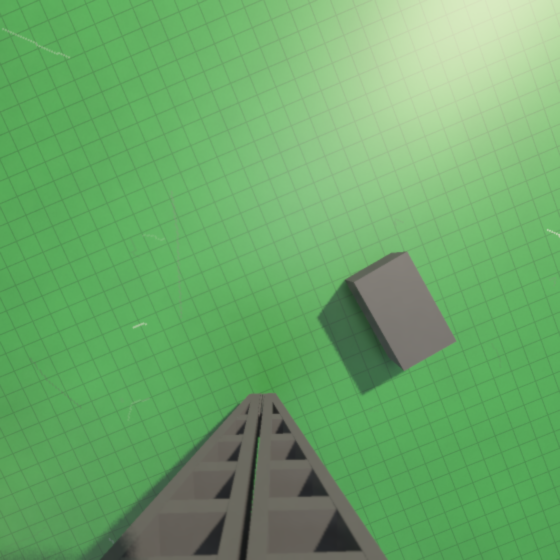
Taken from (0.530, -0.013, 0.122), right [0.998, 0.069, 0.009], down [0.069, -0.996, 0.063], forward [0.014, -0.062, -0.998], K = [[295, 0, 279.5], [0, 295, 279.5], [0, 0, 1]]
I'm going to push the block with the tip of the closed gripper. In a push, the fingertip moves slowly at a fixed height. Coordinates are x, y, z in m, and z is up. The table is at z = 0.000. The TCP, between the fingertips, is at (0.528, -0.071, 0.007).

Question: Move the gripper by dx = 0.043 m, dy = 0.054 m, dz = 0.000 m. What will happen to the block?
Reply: It slides, and turns clockwise by about 45° (seen from above).

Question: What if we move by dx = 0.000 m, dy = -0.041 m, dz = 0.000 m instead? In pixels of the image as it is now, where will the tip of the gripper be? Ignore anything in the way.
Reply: (256, 500)

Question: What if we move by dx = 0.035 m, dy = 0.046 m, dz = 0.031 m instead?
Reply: (388, 310)
